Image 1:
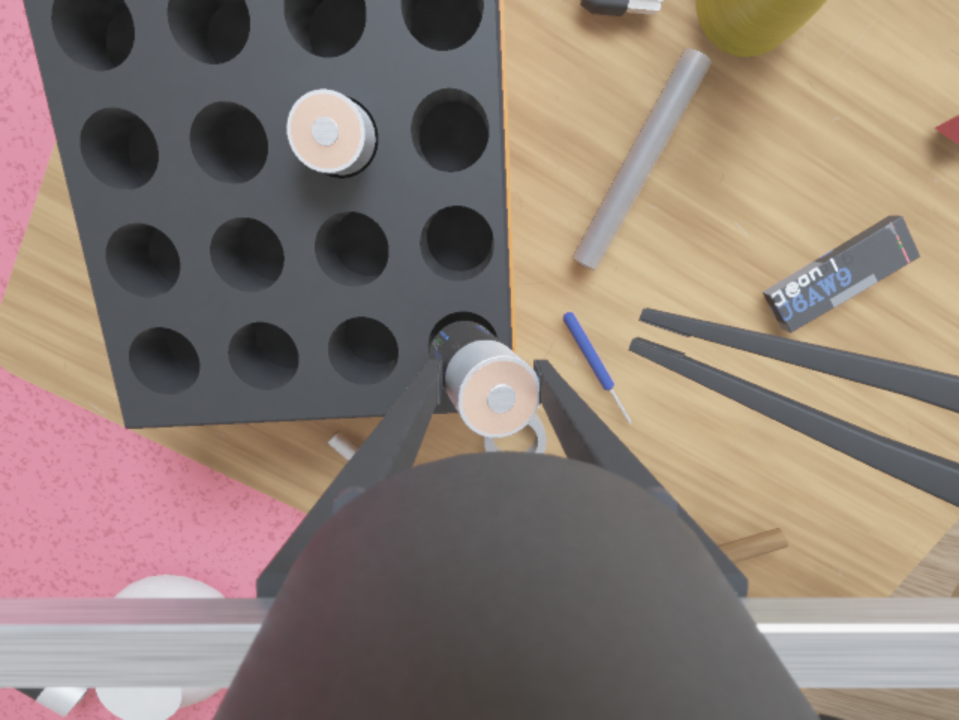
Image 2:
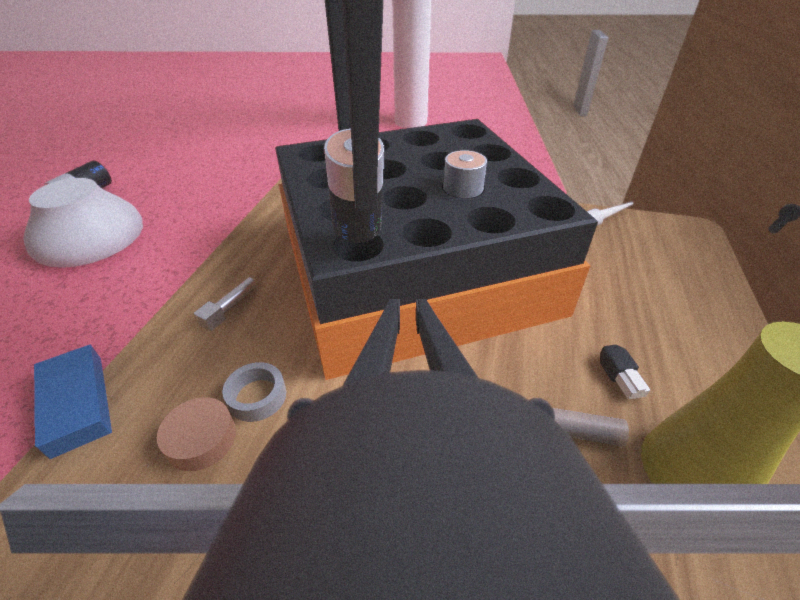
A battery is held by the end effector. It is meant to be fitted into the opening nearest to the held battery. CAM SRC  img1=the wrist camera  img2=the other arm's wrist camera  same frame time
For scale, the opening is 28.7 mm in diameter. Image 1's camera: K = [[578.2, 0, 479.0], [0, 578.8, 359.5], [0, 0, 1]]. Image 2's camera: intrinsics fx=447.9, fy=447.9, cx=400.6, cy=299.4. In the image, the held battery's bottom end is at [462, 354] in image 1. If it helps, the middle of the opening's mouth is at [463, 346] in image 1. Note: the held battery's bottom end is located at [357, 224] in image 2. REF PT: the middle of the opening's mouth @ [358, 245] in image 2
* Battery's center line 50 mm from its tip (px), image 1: [500, 398]
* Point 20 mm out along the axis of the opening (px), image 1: [462, 360]
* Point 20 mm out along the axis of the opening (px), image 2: [355, 214]
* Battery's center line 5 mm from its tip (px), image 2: [356, 218]
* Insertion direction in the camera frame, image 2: [0.01, 0.73, 0.68]
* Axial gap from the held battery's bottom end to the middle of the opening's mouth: 14 mm
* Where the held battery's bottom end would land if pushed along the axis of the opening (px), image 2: [358, 245]
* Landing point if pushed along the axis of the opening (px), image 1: [463, 345]
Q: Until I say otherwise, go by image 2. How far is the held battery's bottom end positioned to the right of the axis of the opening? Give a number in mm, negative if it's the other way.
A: 0
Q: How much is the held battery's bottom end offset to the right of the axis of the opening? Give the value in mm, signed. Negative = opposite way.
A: 0
